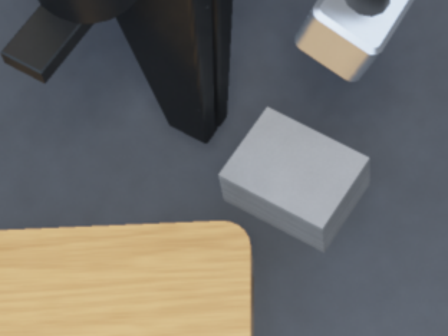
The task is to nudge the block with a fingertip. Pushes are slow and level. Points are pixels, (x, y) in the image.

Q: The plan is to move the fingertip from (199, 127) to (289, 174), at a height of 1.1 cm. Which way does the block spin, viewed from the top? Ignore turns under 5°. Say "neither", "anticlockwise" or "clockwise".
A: neither
